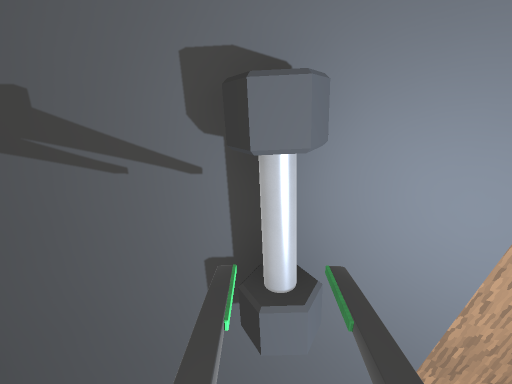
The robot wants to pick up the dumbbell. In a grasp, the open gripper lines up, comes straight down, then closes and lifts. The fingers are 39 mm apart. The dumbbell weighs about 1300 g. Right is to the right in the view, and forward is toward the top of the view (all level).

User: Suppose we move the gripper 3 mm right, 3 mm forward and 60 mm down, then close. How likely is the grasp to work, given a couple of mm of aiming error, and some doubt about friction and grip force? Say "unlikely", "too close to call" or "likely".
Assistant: unlikely

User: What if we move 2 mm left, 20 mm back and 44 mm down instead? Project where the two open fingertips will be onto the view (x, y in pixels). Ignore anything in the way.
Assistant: (239, 255) and (302, 255)

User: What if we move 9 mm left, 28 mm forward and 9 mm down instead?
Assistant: (215, 201) and (303, 201)

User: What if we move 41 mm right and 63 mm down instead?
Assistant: (306, 213) and (364, 214)

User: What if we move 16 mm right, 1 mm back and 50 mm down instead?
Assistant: (268, 222) and (331, 223)

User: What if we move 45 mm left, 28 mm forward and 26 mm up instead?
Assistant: (84, 238) and (208, 239)

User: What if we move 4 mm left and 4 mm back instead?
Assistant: (227, 276) and (315, 276)

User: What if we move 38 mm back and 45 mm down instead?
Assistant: (243, 278) and (303, 278)

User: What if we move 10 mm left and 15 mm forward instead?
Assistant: (212, 237) and (304, 238)
